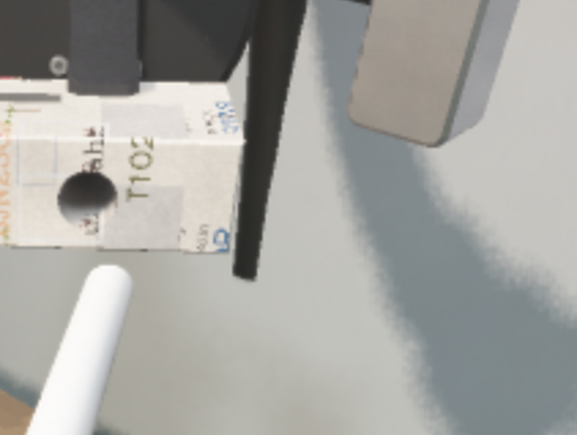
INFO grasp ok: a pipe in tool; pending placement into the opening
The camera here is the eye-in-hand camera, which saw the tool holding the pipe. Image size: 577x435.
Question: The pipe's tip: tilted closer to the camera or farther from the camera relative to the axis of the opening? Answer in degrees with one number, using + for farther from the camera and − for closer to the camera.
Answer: 4
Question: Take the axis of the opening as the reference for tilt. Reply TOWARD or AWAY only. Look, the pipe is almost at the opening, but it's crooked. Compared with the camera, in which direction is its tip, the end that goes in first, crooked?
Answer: AWAY
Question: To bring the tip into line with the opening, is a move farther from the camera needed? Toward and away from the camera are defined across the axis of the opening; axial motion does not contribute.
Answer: No
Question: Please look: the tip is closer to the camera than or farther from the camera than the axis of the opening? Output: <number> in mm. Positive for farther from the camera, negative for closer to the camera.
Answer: 12.3
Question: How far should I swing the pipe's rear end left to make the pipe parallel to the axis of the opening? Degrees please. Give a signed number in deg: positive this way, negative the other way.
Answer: -8
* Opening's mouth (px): [87, 200]
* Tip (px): [109, 288]
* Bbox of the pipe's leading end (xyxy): [85, 265, 133, 310]
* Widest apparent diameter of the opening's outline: 61 px
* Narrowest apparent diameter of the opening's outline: 58 px
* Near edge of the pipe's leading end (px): [109, 265]
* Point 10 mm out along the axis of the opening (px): [87, 225]
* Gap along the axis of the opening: 6.6 mm
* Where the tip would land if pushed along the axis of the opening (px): [109, 270]
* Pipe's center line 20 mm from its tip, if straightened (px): [110, 349]
